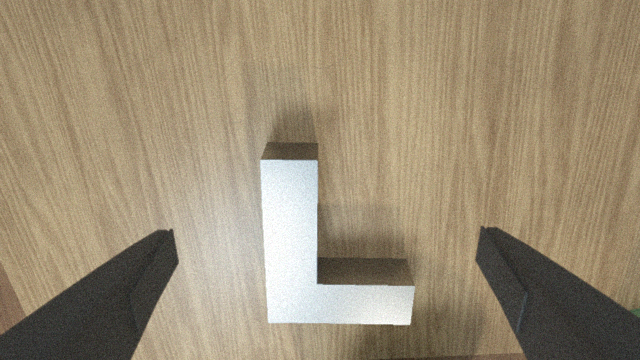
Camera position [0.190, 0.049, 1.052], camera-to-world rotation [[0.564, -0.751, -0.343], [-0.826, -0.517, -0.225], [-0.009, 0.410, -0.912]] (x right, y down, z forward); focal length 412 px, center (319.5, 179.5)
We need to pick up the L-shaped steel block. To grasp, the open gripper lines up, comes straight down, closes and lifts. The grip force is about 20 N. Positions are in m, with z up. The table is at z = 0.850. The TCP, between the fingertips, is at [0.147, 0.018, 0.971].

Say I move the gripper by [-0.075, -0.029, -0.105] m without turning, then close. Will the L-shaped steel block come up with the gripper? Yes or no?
Yes

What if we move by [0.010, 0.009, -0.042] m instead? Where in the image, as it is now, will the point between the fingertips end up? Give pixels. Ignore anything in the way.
[319, 132]

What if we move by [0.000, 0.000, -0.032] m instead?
[325, 186]

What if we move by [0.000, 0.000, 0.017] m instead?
[326, 294]

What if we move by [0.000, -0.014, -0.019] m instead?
[365, 229]
